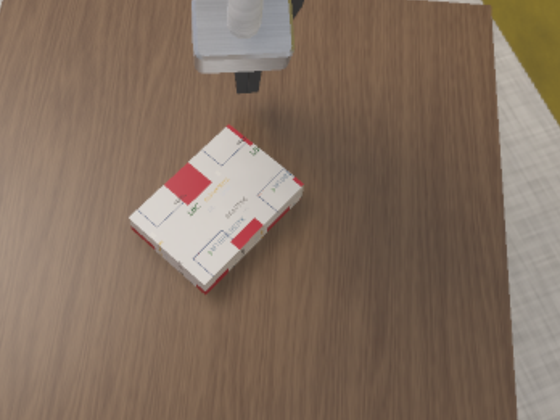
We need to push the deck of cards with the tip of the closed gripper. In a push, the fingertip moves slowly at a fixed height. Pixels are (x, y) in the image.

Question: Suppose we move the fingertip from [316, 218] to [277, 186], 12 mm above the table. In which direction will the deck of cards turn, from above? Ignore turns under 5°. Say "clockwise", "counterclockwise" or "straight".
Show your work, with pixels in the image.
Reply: In the image, it goes mostly left.
The center of mass is at [217, 206].
The push's line passes above the center of mass.
Pushing left, above the center of mass, turns it counterclockwise.
Answer: counterclockwise
